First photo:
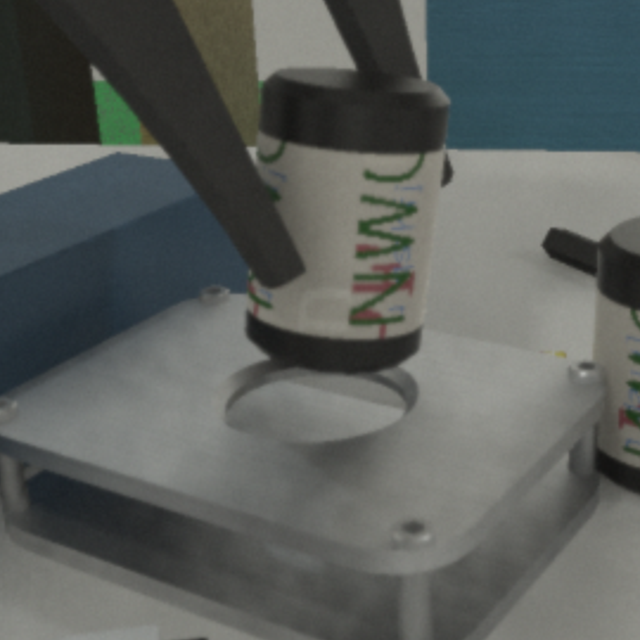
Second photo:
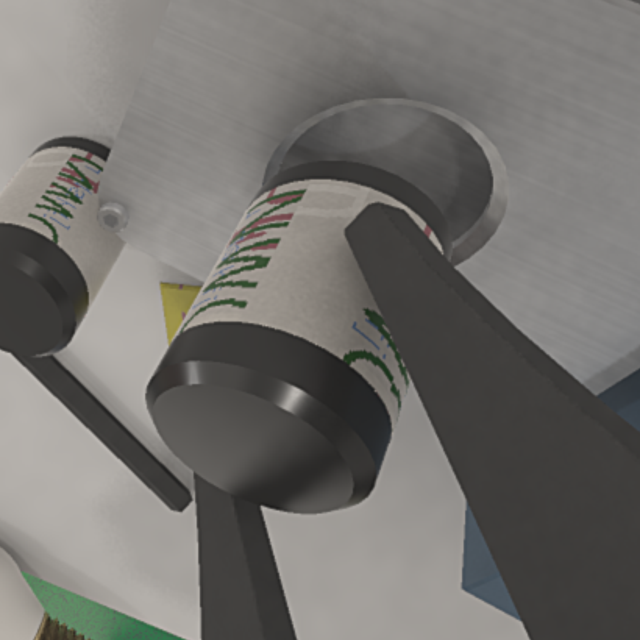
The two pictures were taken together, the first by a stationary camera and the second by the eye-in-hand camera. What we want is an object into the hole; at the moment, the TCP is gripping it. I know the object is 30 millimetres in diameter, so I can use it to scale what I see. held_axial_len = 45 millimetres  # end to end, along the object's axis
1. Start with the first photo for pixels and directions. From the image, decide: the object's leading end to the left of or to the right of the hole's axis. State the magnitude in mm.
right, 3.3 mm
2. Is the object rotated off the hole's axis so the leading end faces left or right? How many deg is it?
left, 8°
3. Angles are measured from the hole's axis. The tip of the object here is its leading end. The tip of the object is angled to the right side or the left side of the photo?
It is angled to the left side.
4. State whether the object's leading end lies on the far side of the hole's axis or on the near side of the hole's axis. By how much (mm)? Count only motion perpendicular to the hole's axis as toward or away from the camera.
far side, 0.1 mm
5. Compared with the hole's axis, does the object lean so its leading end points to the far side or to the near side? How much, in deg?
near side, 4°
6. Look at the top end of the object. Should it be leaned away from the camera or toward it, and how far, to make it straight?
Toward the camera, 4 degrees
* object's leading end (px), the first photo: x=331, y=346
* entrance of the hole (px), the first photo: x=315, y=393
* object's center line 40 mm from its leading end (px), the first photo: x=354, y=109
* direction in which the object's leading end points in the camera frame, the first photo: [-0.09, 0.93, 0.36]
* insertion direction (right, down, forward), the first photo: [0.05, 0.90, 0.44]
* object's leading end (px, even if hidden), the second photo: x=346, y=230
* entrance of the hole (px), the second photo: x=375, y=198
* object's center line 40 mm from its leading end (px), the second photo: x=258, y=423
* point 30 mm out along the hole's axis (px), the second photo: x=349, y=318
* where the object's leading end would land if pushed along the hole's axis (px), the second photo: x=354, y=200
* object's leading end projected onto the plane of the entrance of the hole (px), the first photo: x=333, y=392
